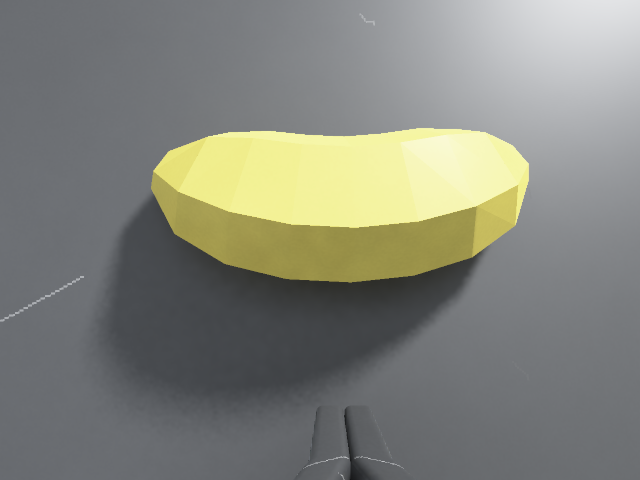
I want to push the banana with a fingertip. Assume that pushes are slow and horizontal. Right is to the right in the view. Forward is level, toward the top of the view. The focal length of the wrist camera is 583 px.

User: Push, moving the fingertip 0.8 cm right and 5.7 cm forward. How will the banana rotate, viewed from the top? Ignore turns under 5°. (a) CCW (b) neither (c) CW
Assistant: a
